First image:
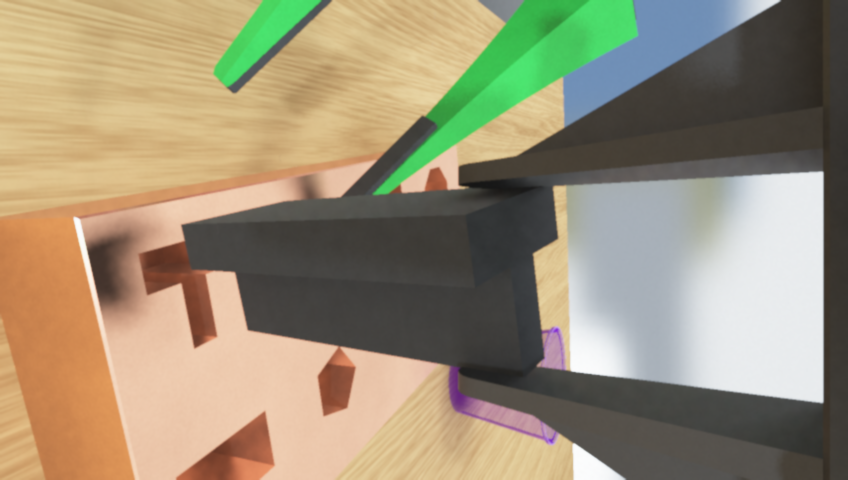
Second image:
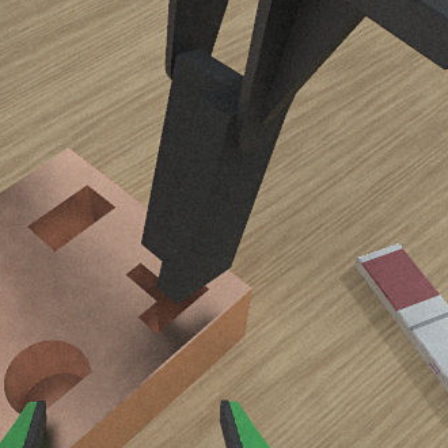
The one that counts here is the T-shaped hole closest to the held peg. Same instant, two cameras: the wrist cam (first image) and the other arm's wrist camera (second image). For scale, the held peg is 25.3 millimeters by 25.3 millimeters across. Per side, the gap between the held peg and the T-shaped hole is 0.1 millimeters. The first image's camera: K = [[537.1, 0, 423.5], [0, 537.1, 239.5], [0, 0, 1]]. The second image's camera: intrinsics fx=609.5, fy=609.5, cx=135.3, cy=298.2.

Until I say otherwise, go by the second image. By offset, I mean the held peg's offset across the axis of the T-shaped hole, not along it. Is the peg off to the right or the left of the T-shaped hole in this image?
The right
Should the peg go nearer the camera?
No
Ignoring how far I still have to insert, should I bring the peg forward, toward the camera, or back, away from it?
I should bring it back.
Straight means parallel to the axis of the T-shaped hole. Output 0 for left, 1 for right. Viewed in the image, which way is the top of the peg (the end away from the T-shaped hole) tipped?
1
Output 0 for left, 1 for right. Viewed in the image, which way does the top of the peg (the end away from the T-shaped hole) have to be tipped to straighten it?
0
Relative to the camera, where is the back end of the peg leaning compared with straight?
Away from the camera
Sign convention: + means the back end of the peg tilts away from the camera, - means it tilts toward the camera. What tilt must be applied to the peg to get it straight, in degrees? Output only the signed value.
-6.6
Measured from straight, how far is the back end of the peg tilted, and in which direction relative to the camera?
6.6°, away from the camera
